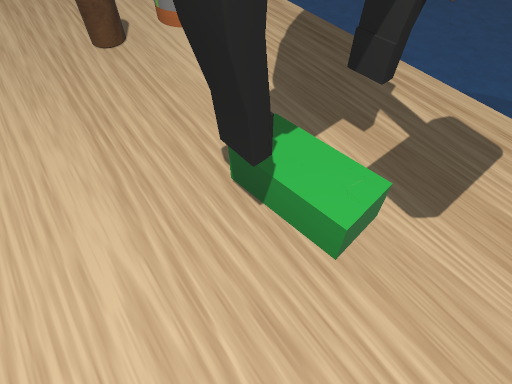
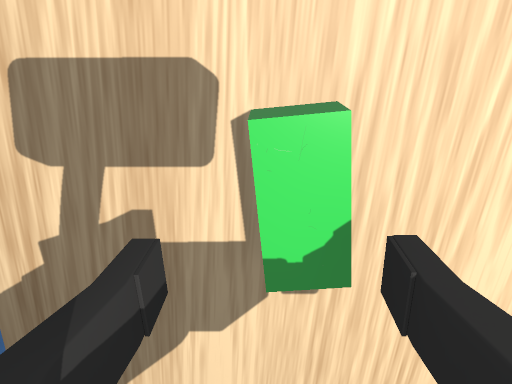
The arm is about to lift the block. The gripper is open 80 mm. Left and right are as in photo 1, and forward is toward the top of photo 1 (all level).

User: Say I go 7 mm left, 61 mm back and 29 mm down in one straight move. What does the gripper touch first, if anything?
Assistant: The block
